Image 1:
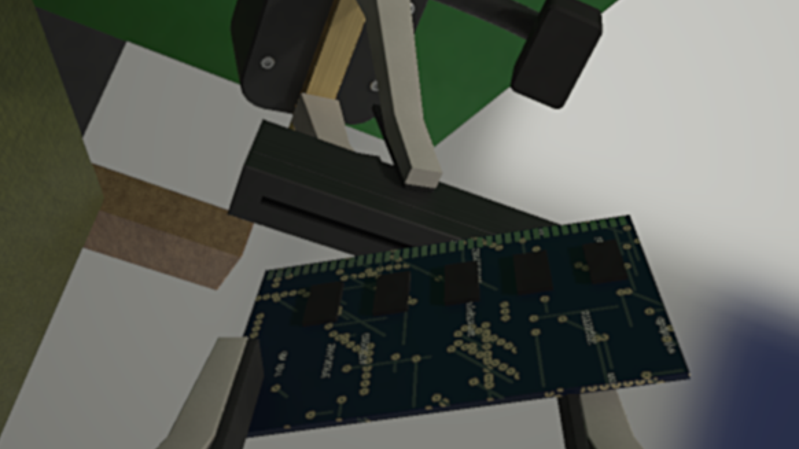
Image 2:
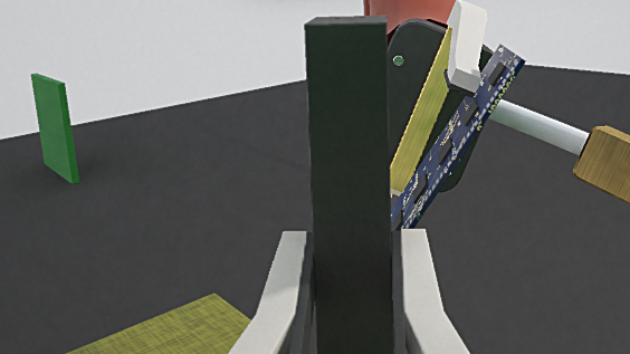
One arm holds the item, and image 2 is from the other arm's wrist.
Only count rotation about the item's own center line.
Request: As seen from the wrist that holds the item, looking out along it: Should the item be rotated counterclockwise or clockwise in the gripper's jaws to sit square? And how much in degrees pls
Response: 10° clockwise
